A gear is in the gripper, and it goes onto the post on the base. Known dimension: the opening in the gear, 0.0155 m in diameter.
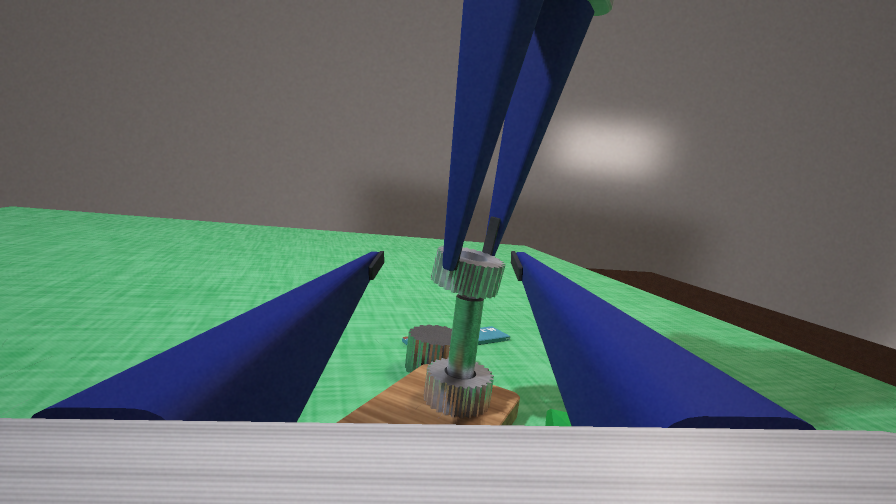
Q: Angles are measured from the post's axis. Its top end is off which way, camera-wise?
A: Toward the camera.
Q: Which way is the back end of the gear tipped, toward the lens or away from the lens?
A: Toward the lens
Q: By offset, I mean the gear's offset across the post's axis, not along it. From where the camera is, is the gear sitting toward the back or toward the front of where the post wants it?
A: back
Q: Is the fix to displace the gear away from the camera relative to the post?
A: No
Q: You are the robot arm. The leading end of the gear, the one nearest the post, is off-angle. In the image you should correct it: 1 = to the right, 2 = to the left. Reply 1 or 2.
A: 1
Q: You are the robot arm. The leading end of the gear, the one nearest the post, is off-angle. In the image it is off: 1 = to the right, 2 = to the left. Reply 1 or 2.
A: 2
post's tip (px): x=470, y=295
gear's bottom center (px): x=464, y=285
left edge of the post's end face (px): x=458, y=293
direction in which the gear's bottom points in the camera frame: [-0.23, 0.95, 0.22]
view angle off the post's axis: 75 deg
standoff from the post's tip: 0.4 cm
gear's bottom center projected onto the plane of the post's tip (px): x=463, y=292
